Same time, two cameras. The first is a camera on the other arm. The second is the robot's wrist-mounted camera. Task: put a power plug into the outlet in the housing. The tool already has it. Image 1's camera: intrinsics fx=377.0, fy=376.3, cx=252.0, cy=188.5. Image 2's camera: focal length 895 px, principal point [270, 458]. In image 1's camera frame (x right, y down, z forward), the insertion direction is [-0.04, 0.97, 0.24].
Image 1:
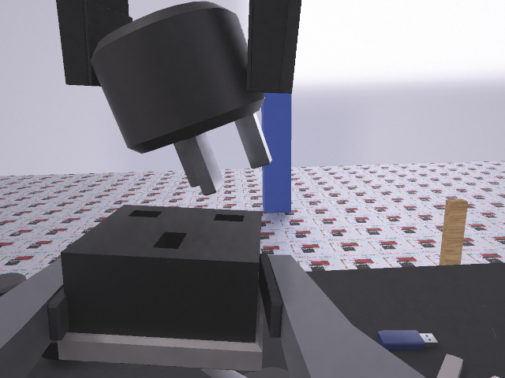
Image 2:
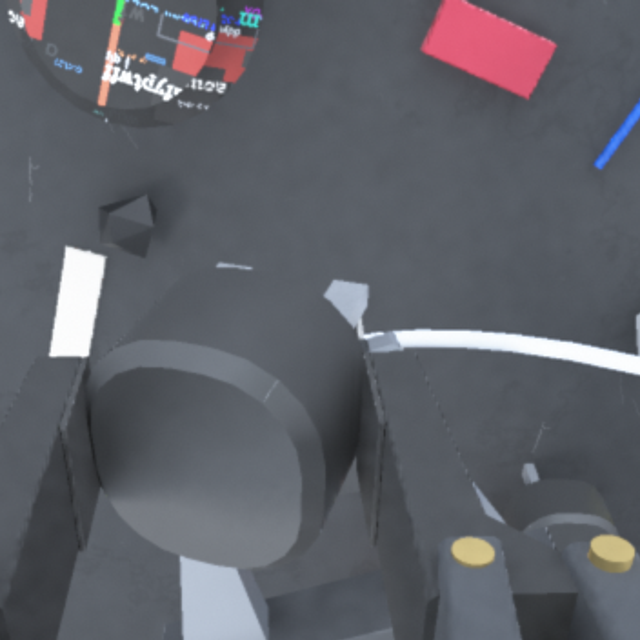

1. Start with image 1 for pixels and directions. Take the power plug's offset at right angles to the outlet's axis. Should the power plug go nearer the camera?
Yes
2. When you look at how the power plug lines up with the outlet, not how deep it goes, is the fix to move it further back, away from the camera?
No
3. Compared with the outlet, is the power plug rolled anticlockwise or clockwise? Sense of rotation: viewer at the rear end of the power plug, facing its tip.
clockwise
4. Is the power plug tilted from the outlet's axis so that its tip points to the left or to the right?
right
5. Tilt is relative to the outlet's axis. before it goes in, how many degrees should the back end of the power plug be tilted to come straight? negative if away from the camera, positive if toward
+4°
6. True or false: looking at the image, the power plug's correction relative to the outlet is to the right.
False
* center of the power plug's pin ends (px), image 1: [222, 183]
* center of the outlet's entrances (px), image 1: [178, 228]
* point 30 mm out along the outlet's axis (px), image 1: [177, 97]
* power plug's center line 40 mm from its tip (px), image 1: [172, 52]
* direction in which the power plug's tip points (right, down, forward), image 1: [0.33, 0.92, 0.21]
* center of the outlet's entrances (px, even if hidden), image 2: [282, 439]
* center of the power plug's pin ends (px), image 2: [293, 328]
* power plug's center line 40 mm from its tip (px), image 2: [210, 451]
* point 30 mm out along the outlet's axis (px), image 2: [287, 529]
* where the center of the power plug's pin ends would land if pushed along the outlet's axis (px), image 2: [292, 316]
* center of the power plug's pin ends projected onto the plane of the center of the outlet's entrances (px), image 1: [222, 198]
